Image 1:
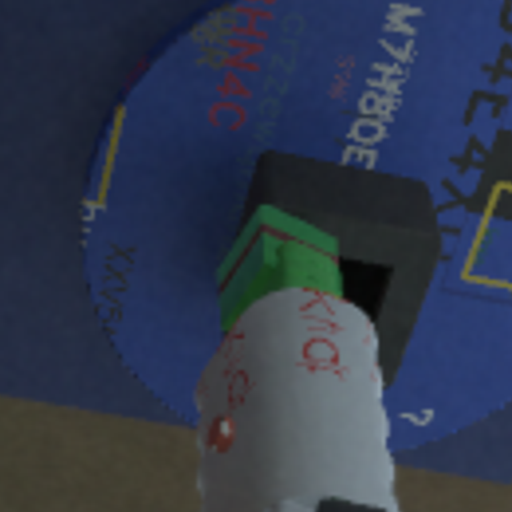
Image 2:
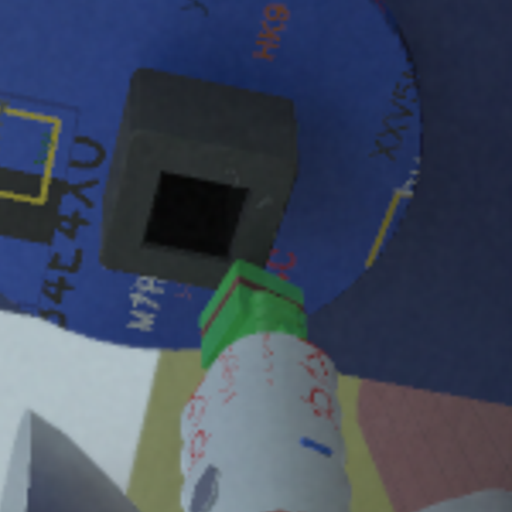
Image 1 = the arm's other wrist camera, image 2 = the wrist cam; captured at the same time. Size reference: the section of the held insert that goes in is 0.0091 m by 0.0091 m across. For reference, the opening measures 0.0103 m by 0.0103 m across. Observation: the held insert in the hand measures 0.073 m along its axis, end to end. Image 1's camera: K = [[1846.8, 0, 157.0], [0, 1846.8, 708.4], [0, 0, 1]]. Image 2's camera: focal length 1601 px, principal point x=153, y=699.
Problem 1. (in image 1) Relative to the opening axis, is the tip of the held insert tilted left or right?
Right
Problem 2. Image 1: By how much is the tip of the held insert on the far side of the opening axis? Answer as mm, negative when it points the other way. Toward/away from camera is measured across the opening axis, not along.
-10
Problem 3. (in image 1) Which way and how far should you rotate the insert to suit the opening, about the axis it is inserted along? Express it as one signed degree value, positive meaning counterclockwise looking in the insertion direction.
+15°
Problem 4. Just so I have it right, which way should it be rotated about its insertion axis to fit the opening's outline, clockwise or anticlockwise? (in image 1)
Anticlockwise
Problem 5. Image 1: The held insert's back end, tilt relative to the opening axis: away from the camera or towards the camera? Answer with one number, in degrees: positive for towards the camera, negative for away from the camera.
-5
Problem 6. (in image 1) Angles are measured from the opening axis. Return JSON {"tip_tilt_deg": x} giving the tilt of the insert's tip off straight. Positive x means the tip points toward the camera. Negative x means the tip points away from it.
{"tip_tilt_deg": 5}
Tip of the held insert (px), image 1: x=274, y=230
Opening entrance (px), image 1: x=332, y=301
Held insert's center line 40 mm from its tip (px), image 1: x=292, y=475
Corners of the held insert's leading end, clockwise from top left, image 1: x=266, y=204, x=305, y=222, x=282, y=255, x=244, y=238
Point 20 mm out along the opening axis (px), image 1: x=349, y=402
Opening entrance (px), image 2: x=196, y=218
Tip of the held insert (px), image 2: x=249, y=282
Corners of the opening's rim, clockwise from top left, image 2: x=164, y=174, x=248, y=191, x=226, y=260, x=145, y=244
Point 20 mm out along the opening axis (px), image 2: x=195, y=330
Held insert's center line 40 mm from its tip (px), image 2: x=264, y=494
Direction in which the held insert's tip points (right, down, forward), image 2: [0.00, -0.75, 0.67]
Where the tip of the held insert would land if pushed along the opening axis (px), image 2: x=249, y=280
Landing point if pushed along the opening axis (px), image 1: x=274, y=228
